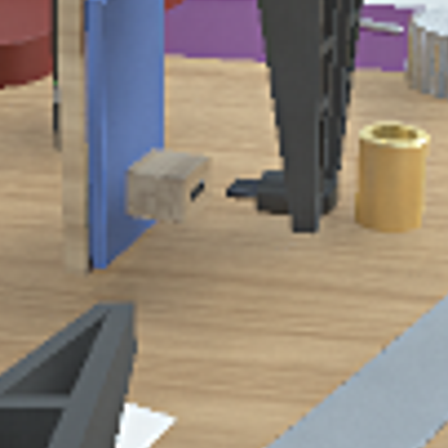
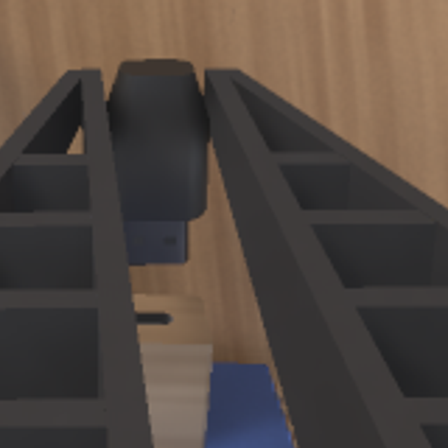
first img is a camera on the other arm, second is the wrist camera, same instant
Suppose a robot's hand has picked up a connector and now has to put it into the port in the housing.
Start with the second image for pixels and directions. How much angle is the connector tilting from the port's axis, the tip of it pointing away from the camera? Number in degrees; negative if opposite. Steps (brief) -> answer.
If it were straight, the connector would be seen about 63° from end-on
It's seen about 61° from end-on
Its rear end leans 63 - 61 = 2° towards the camera, so its tip points away from the camera
=> 2
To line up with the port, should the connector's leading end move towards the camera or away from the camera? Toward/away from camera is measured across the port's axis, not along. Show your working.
The second image: tip at (153, 260), port at (137, 317)
The first image: tip at (231, 187), port at (197, 190)
Let g be the gap along the axis, d the offset away from the second image's camera, and s the offset to the right in the second image
s ≈ 1.5 mm
In the second image it looks 6.6 mm out along the axis: 0.87 g + 0.5 d = 6.6
In the first image it looks -1.7 mm across the axis (down is positive): 0.96 d + 0.29 s = -1.7
Solving: g = 8.9 mm, d = -2.2 mm
=> Away
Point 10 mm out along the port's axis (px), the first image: (238, 196)
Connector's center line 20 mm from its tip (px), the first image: (316, 196)
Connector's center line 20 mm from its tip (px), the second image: (156, 102)
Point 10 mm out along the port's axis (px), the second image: (141, 242)
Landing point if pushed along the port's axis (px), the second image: (149, 328)
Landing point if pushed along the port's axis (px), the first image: (195, 182)
